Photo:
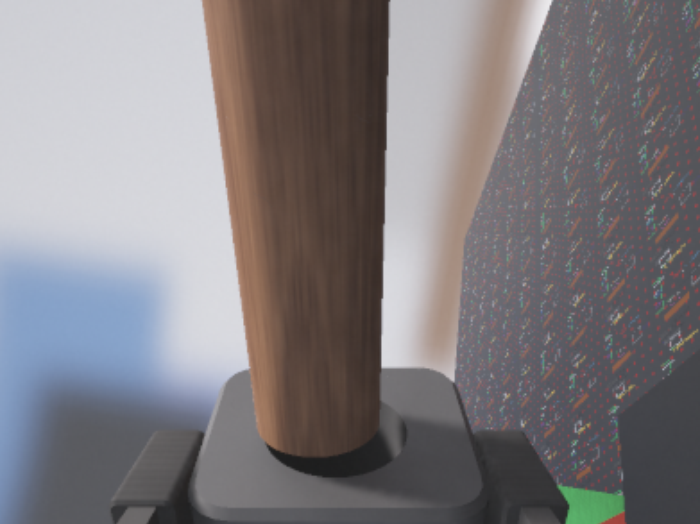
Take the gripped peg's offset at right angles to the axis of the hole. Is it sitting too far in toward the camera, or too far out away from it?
Too far in toward the camera
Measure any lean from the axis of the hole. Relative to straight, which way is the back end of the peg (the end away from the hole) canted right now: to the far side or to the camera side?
Far side
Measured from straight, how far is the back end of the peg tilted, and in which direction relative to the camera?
2.5°, away from the camera
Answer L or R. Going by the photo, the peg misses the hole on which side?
L
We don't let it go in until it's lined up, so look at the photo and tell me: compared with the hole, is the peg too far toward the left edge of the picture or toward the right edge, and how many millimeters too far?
Toward the left edge, 3 mm
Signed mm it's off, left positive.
3 mm
